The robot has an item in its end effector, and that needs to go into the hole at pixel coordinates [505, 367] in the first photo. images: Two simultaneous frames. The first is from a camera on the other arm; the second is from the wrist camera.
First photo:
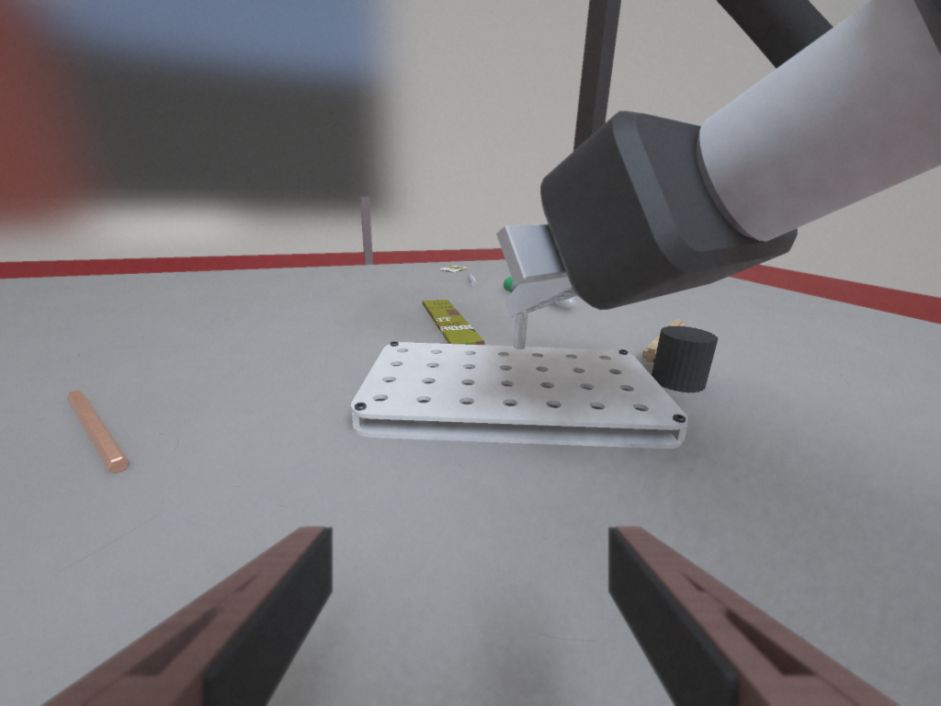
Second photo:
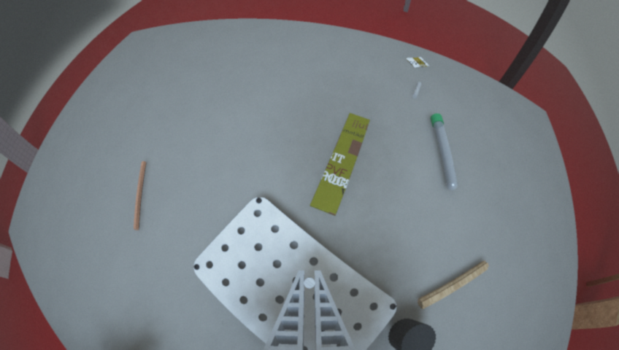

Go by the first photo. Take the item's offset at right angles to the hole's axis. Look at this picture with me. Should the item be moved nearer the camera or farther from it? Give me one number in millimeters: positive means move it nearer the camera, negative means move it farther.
+7.0 mm
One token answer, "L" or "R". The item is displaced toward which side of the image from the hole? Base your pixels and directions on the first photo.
R
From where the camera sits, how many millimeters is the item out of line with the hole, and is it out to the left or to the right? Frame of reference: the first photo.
7.0 mm, to the right
